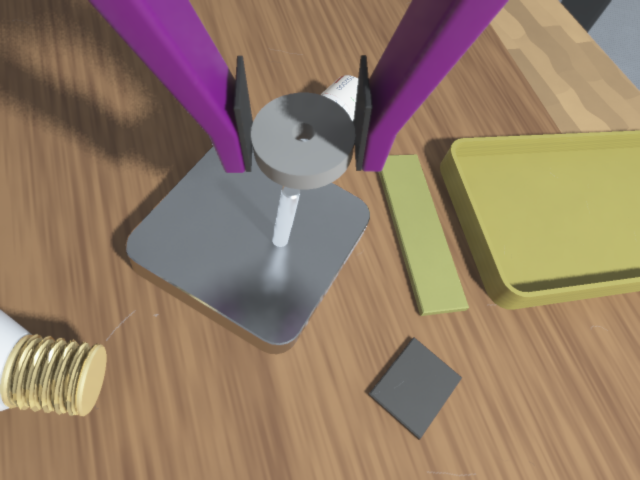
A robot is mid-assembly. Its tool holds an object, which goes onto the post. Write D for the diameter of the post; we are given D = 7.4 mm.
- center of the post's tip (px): [291, 189]
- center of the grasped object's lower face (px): [303, 147]
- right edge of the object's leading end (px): [352, 155]
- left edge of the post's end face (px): [283, 188]
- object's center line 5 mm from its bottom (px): [303, 138]
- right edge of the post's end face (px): [298, 191]
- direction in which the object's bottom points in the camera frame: [-0.02, 0.44, 0.90]
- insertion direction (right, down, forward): [-0.18, 0.48, 0.86]
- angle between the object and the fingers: 0°
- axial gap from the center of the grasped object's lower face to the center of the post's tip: 25.9 mm
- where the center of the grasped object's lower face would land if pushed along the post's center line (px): [293, 190]
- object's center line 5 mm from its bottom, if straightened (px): [305, 138]
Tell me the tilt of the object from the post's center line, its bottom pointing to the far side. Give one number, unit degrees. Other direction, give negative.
4
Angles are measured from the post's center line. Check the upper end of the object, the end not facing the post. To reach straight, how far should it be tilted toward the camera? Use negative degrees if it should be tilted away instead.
-4°
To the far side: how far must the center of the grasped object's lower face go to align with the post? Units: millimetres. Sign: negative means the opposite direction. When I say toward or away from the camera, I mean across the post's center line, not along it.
-0.3
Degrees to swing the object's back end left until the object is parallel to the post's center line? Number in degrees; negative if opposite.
-9
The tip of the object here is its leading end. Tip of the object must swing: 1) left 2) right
1
